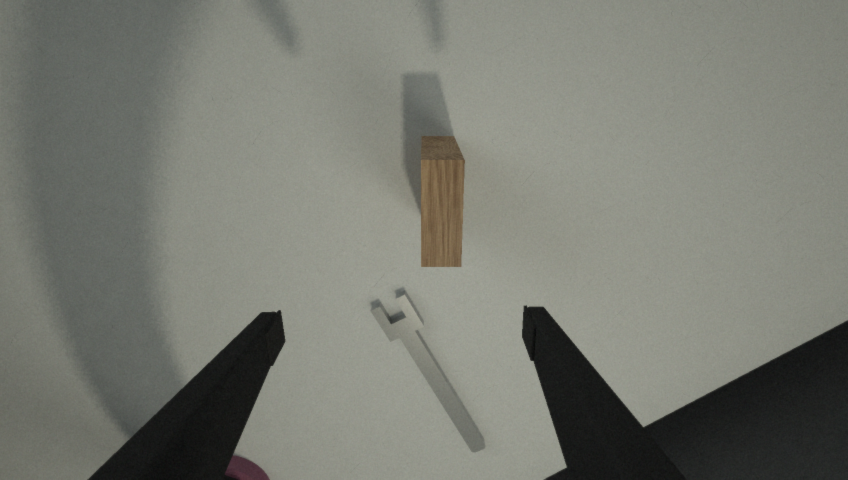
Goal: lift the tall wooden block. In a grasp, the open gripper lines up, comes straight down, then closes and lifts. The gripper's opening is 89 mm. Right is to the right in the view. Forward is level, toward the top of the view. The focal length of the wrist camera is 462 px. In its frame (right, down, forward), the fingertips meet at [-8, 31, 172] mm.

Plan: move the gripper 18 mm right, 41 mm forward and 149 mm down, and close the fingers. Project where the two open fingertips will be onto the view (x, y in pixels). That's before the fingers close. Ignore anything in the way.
[371, 149] and [509, 146]

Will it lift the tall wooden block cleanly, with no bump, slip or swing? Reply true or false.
true

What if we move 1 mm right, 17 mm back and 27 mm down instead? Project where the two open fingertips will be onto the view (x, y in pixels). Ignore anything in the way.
[307, 326] and [509, 322]

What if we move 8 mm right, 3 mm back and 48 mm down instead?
[329, 278] and [517, 274]

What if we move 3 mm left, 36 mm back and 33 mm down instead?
[306, 355] and [496, 351]
